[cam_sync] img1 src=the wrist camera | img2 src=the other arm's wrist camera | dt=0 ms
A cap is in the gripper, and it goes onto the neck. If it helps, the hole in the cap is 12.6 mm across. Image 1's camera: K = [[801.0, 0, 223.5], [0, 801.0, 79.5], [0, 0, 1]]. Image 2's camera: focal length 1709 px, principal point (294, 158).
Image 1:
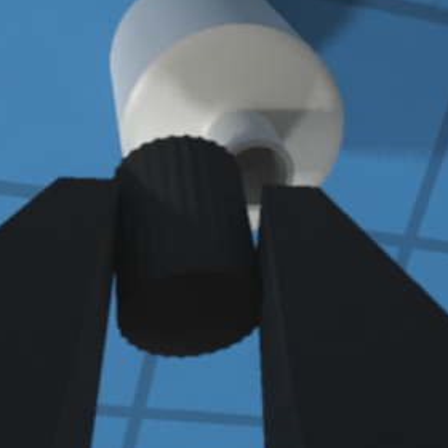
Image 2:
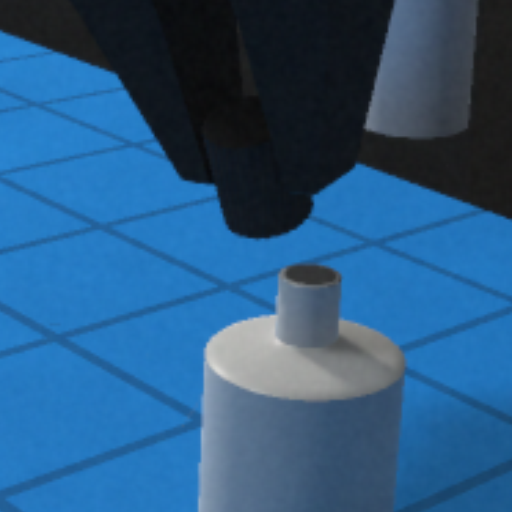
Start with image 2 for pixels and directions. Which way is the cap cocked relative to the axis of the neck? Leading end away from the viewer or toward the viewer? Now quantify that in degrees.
17° away
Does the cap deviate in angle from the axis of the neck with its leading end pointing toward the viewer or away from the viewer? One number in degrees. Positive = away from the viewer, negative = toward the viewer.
17
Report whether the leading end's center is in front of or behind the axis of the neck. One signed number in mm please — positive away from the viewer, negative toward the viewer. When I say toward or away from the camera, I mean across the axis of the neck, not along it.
11
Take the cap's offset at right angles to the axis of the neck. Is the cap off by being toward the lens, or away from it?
Away from the lens, 11 mm.
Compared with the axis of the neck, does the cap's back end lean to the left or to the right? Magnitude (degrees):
13° left
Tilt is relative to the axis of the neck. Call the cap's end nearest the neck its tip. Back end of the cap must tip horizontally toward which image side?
Right
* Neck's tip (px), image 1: (256, 176)
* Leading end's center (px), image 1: (176, 180)
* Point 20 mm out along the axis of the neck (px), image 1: (289, 245)
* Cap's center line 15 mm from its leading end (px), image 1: (187, 272)
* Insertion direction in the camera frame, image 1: [-0.17, -0.32, 0.93]
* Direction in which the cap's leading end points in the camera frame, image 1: [-0.13, -0.65, 0.75]
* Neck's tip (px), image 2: (310, 274)
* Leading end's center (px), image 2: (268, 211)
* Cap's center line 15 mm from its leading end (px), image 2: (254, 148)
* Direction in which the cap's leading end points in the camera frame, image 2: [0.18, 0.81, 0.56]
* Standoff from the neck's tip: 8 mm
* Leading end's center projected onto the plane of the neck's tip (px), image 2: (266, 251)
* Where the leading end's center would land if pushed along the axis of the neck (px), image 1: (169, 155)
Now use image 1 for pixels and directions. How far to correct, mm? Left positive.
-11 mm
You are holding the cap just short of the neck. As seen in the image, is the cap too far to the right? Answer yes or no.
No
